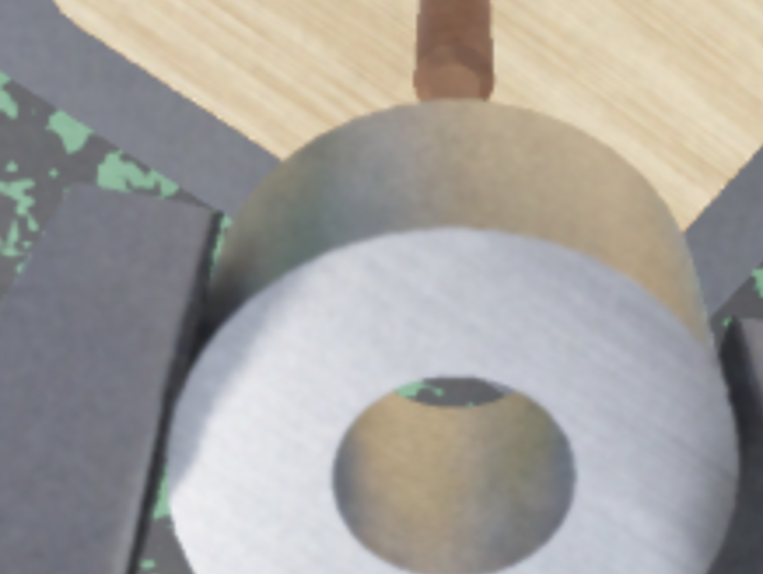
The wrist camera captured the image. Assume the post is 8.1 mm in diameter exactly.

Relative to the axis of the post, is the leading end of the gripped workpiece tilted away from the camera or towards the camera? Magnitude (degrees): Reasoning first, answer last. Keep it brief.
If it were straight, the gripped workpiece would be seen about 33° from end-on
It's seen about 33° from end-on
Its back end leans 33 - 33 = 0°
So: 0°

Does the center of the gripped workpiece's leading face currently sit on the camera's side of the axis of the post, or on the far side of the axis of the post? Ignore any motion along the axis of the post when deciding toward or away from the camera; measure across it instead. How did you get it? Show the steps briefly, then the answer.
Leading end at (454, 319), post at (453, 88)
Gap along the axis ≈ 41.4 mm
Pushed straight on, it lands at (455, 80)
Its miss has a component of 7.7 px towards the camera
Scale that way ≈ 9.27 px/mm
Offset = 7.7 / 9.27 = 0.8 mm
So: camera's side

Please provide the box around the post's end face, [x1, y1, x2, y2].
[427, 64, 479, 111]

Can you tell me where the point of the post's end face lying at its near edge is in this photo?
(454, 64)

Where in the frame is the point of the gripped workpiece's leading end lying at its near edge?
(456, 97)

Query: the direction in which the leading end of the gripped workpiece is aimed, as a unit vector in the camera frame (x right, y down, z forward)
[-0.03, -0.33, 0.94]

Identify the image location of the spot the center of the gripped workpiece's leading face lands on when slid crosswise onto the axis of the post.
(452, 329)
